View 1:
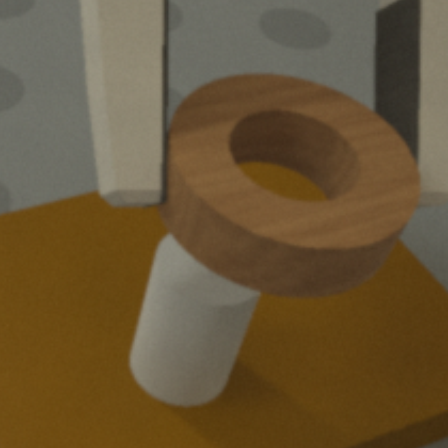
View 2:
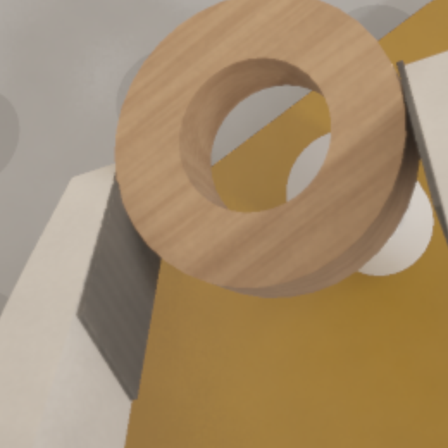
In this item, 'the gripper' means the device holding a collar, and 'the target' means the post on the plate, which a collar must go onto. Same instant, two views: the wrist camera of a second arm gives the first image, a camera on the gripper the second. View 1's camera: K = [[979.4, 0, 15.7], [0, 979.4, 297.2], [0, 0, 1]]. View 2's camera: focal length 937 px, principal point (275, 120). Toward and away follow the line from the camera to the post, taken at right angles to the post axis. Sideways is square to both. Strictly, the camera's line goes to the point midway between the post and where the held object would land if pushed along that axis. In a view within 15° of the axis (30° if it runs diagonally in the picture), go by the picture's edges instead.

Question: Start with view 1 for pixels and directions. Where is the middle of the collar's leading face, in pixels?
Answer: (271, 205)
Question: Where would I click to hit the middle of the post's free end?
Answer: (211, 263)
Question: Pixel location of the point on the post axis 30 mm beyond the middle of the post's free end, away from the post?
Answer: (255, 122)
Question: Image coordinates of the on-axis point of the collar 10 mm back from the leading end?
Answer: (292, 158)
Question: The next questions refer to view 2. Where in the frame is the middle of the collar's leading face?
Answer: (279, 155)
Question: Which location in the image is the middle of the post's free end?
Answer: (348, 191)
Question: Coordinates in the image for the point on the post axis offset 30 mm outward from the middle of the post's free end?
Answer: (299, 143)
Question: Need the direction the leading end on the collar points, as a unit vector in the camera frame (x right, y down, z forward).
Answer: [0.30, 0.28, 0.91]
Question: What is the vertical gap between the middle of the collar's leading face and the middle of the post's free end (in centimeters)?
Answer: 1.66 cm
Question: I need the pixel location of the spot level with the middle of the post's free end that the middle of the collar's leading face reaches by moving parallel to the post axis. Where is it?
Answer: (308, 180)
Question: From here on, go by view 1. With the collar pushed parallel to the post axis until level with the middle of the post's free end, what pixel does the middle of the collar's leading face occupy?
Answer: (245, 278)
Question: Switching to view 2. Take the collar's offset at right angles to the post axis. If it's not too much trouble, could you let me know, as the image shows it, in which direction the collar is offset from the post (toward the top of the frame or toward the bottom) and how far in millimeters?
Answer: Toward the top of the frame, 1.9 mm
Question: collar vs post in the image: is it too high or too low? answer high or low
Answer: high
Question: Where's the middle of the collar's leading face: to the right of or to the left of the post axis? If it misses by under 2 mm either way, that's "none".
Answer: Left
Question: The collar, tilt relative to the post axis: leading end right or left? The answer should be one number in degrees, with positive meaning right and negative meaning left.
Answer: +2.5
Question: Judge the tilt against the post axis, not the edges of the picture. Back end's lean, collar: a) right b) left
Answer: b
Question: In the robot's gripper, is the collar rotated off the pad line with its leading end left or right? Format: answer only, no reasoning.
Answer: Right
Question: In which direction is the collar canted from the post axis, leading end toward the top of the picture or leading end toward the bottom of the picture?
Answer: Down
